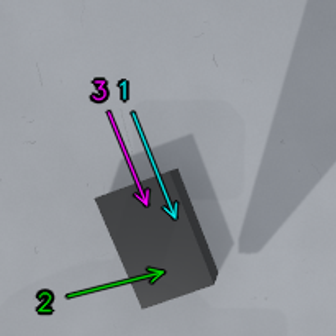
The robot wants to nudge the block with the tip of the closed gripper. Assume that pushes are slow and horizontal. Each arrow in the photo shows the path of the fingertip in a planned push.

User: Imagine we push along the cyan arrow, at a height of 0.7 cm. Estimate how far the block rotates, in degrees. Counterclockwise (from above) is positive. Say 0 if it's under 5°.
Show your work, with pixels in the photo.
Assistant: The push goes from [133, 112] to [174, 217].
In the photo, it goes mostly down.
The center of mass is at [160, 237].
The push's line passes right of the center of mass.
Pushing down, right of the center of mass, turns it clockwise.
Answer: -22
